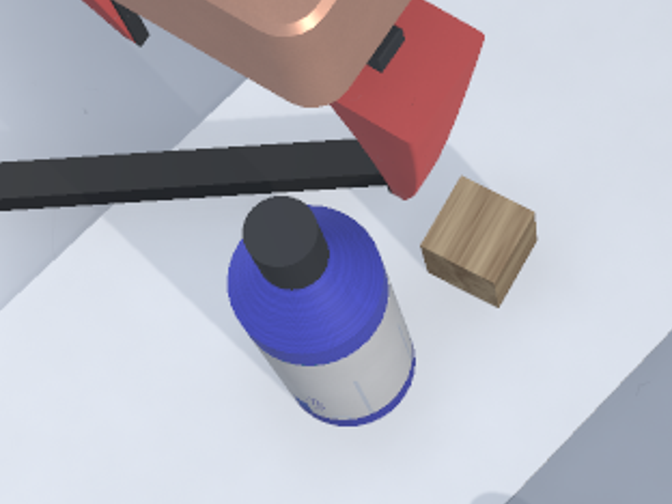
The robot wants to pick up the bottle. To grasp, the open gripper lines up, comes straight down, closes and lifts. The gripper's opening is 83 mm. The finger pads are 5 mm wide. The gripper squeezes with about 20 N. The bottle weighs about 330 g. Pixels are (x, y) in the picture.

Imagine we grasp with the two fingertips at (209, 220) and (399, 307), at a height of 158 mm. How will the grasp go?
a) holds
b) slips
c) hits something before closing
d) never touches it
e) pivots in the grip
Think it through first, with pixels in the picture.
Way in: clear.
The fingers overlap it by 27 mm from their tips.
Width at the pads: 28 mm
Once gripped, the pads press on it head-on.
Weight: about 330 g
Center of mass: (325, 317), 1 mm horizontally from the middle of where it's gripped
The pads can hold that.
Answer: a
